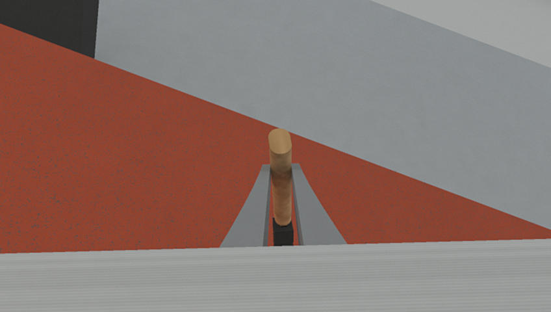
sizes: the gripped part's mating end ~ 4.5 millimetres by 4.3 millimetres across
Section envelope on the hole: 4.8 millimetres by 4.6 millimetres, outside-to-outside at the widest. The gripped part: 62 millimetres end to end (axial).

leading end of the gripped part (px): (282, 222)
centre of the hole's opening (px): (282, 223)
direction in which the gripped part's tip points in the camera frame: [0.03, 0.53, 0.85]
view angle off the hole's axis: 41.5 degrees
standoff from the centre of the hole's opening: 0.7 mm
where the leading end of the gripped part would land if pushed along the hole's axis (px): (282, 223)
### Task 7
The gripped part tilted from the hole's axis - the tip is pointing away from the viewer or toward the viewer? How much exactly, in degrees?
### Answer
away, 18.0 degrees
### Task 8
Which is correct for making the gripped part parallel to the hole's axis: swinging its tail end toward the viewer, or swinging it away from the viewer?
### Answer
away
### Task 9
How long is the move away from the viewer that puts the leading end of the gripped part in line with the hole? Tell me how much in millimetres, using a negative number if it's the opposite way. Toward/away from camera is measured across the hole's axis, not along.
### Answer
-0.1
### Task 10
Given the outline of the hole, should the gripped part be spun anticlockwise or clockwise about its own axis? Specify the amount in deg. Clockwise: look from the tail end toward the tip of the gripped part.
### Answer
Hard to tell from this view: probably between 5.0 degrees clockwise and 24.0 degrees anticlockwise. A closer look or another angle would help.
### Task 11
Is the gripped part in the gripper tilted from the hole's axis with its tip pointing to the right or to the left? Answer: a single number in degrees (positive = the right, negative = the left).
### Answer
+0.3
